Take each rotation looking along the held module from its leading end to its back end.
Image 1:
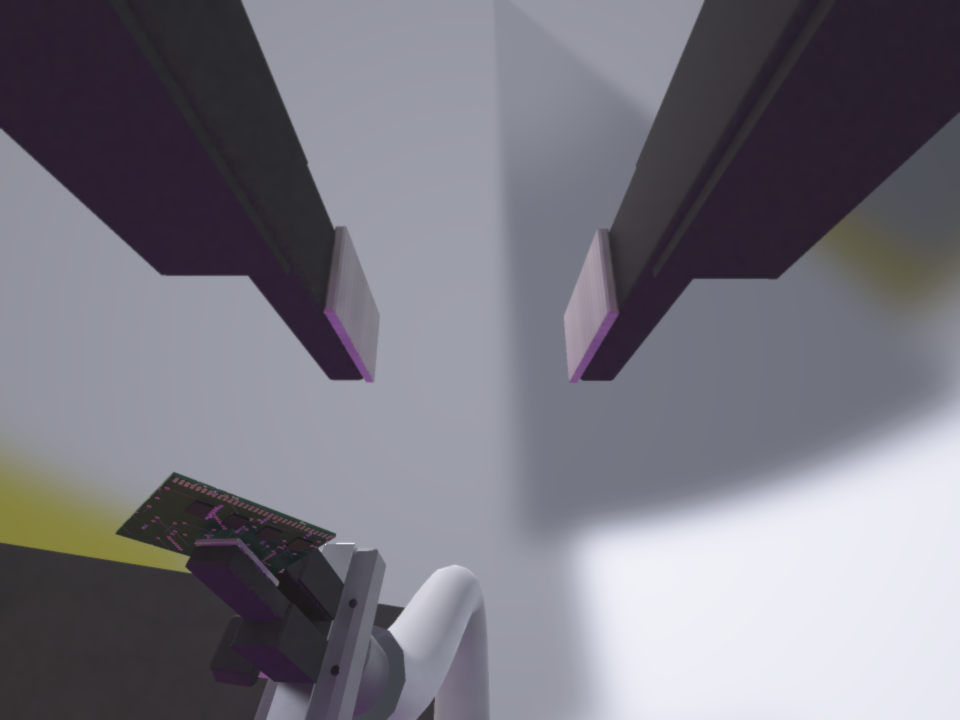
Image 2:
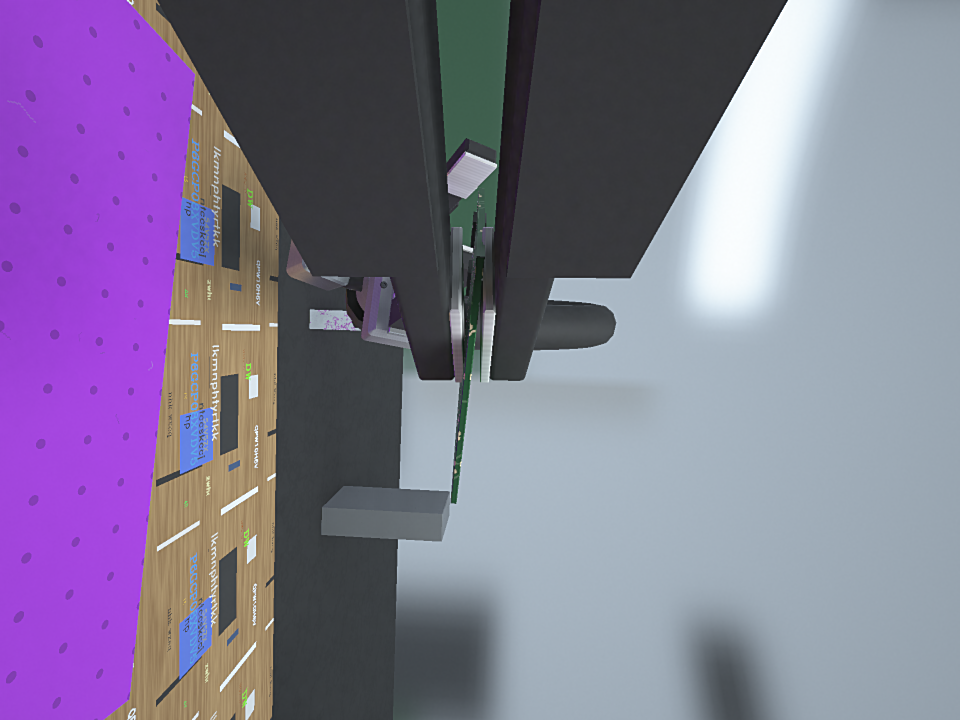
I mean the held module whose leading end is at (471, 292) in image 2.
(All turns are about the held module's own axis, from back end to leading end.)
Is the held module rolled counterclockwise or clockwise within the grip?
Counterclockwise

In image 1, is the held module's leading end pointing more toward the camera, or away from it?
Toward
